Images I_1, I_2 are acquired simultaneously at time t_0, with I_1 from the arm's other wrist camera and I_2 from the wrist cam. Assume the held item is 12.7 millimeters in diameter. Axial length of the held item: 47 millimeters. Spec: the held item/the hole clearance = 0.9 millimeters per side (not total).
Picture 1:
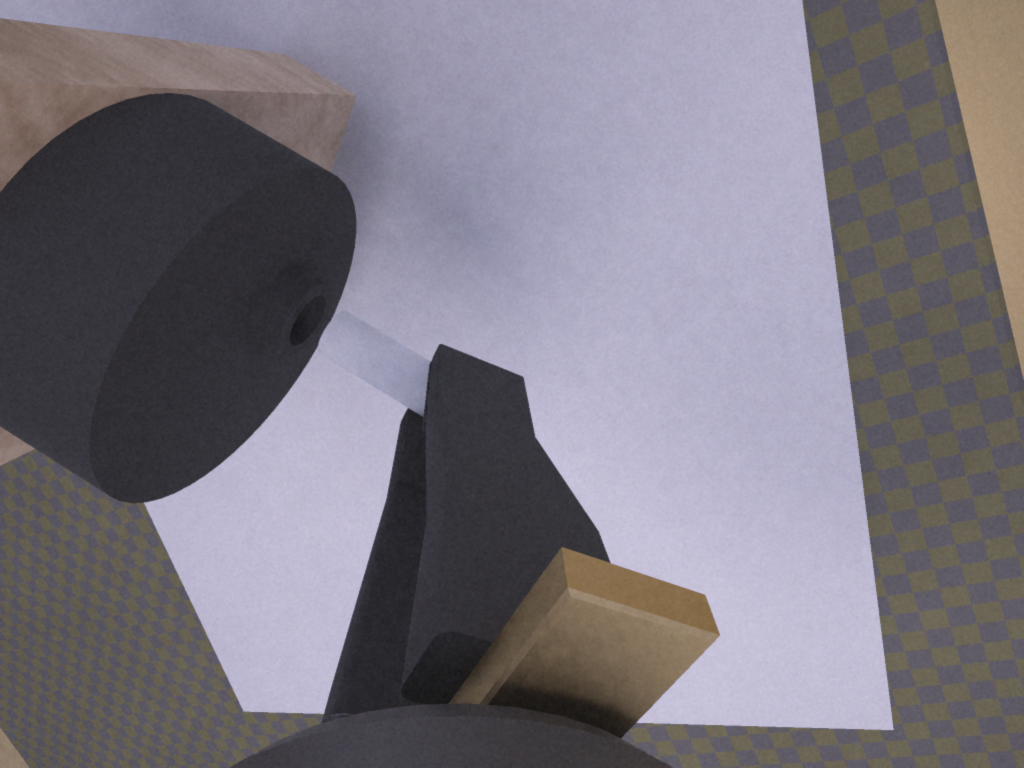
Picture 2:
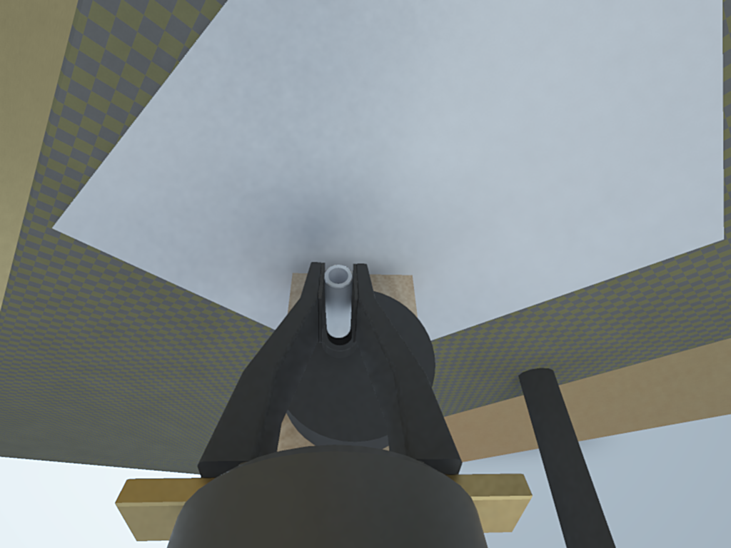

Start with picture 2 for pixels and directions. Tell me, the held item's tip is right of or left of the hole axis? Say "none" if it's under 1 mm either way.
none
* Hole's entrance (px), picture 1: (308, 320)
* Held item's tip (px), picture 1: (333, 332)
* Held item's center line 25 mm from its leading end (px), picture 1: (418, 383)
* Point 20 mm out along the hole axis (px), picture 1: (375, 361)
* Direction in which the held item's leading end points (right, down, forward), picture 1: [-0.86, -0.51, 0.07]
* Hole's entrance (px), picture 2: (340, 333)
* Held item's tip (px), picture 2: (338, 327)
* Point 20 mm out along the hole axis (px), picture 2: (340, 315)
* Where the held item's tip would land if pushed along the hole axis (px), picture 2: (338, 333)
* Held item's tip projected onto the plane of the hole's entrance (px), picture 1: (309, 318)
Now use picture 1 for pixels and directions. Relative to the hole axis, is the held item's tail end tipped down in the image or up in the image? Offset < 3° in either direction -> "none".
none
